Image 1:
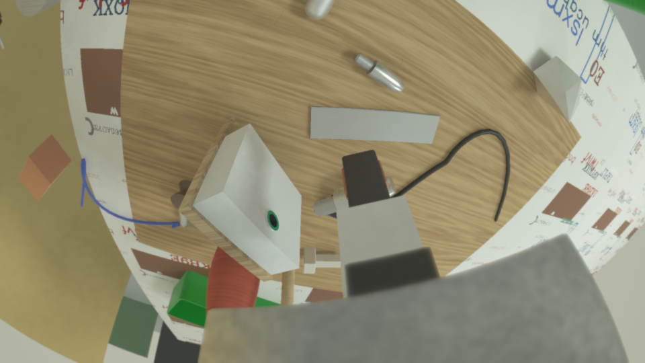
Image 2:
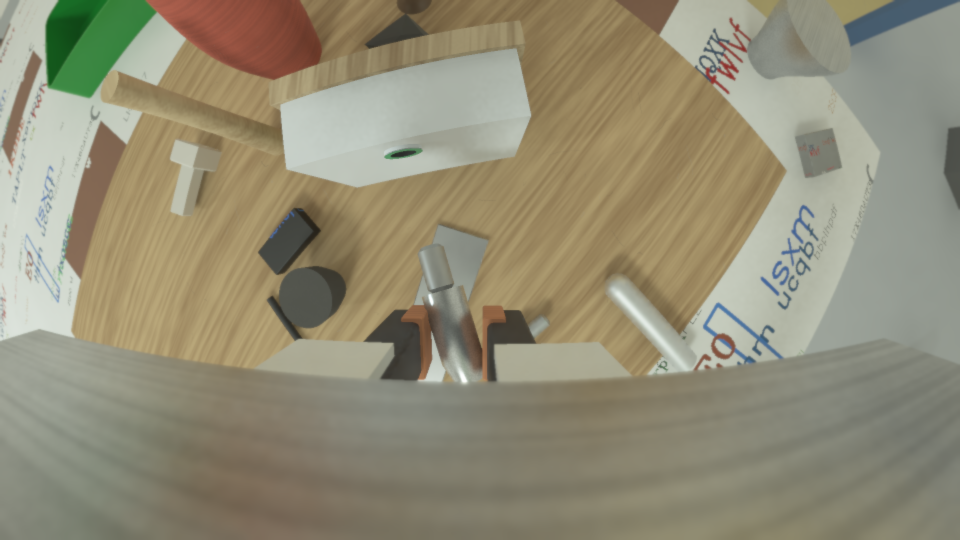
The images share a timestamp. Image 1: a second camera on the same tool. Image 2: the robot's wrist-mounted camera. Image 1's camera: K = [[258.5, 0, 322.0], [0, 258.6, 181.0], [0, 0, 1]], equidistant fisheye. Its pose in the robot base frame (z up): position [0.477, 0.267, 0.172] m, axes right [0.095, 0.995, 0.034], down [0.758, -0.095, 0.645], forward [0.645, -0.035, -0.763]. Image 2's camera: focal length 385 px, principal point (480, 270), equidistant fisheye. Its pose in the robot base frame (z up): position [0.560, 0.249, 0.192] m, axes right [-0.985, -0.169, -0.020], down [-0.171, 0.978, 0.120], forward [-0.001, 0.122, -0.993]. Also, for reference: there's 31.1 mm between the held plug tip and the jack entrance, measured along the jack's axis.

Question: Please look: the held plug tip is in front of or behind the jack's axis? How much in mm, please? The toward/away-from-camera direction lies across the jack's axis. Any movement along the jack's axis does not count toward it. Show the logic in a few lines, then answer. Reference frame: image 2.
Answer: Image 2: tip at (429, 246), jack at (403, 153)
Image 1: tip at (316, 209), jack at (273, 220)
Let g be the gap along the axis, d the offset away from image 2's camera, and s the offset to the right in image 2
s ≈ 3.1 mm
In image 2 it looks 28.5 mm out along the axis: 0.98 g + 0.22 d = 28.5
In image 1 it looks 2.3 mm across the axis (down is positive): -0.54 d - 0.84 s = 2.3
Solving: g = 31.1 mm, d = -9.1 mm
Answer: in front, 9.1 mm

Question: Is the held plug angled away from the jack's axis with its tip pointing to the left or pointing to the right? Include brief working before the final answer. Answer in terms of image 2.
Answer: Tip at (429, 246)
30 mm back along its center line: (457, 342)
If it were straight, that would be at (447, 341)
The difference has a component of 8.8 px to the right
At about 3.27 px/mm, that's 8.8 / 3.27 = 2.7 mm
Its back end leans asin(2.7 / 30) = 5° that way, so its tip points to the left
Answer: left

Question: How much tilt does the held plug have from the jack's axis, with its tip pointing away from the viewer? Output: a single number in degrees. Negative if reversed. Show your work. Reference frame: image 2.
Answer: If it were straight, the held plug would be seen about 92° from end-on
It's seen about 82° from end-on
Its back end leans 92 - 82 = 10° toward the viewer, so its tip points away from the viewer
Answer: 10

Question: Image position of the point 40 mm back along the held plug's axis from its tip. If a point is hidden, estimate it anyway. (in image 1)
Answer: (388, 186)

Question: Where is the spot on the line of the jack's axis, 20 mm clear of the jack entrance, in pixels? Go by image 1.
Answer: (302, 210)

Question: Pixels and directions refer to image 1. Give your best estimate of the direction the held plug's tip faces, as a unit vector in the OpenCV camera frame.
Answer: [-0.84, 0.32, 0.43]

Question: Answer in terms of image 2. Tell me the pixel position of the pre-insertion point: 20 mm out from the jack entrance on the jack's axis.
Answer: (413, 213)

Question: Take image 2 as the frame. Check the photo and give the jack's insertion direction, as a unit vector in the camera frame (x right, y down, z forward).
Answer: [-0.17, -0.98, -0.11]

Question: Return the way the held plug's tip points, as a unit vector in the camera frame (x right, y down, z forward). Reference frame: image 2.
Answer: [-0.28, -0.96, 0.04]

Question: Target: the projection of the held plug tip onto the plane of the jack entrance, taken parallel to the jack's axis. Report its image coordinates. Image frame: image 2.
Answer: (412, 146)

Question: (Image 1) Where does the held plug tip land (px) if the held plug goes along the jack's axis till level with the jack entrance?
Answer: (267, 226)
